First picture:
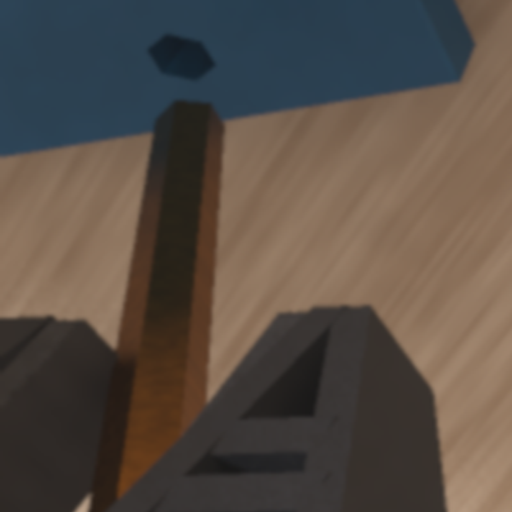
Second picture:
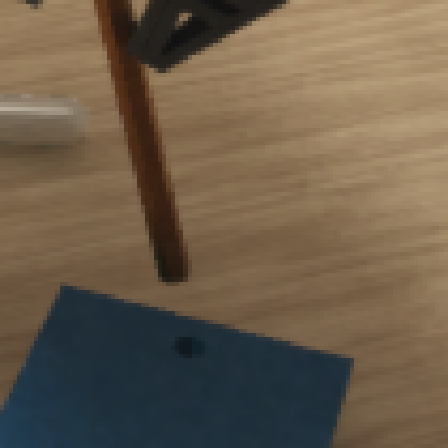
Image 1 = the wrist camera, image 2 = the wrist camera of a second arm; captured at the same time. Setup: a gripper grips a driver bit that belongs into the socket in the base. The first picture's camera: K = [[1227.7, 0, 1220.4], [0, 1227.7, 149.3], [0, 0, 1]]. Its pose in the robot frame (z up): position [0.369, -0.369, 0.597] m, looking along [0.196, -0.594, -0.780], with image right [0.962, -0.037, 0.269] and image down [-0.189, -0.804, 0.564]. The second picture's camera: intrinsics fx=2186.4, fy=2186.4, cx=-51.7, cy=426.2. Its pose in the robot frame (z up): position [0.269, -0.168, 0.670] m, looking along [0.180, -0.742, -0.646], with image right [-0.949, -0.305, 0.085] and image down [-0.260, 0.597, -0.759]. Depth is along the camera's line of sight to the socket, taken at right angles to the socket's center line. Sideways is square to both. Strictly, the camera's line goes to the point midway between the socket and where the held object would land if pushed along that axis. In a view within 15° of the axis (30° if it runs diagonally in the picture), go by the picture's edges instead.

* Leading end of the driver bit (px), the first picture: (190, 121)
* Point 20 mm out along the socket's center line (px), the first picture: (89, 176)
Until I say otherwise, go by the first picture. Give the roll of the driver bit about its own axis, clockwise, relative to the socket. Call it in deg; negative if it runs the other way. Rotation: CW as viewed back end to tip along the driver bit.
-1
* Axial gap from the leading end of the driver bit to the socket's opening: 11 mm
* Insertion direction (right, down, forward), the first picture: [-0.27, -0.56, 0.78]
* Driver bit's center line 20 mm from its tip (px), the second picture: (149, 164)
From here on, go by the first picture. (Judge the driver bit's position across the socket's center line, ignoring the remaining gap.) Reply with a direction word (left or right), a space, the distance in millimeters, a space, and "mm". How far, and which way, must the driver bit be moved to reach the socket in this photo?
left 3 mm
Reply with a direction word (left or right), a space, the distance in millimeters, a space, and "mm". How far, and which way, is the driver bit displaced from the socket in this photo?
right 3 mm
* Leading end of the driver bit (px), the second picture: (175, 276)
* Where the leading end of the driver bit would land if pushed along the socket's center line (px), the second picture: (164, 336)
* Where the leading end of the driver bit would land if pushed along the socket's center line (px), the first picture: (235, 58)
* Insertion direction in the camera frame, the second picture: [-0.09, 0.76, 0.65]
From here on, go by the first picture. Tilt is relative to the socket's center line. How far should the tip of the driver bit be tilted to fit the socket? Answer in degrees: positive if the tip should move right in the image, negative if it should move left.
+9°
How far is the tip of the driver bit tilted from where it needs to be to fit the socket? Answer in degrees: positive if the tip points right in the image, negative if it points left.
-9°
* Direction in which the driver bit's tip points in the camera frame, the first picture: [-0.56, -0.41, 0.72]
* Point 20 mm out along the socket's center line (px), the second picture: (211, 238)
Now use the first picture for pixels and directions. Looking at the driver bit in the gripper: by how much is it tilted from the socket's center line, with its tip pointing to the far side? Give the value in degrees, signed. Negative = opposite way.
17
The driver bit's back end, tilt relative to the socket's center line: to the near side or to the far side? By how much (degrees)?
17° to the near side
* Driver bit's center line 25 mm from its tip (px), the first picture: (175, 248)
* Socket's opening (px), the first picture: (181, 57)
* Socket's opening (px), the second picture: (189, 347)
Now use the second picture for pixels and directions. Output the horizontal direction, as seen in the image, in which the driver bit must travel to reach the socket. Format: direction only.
right
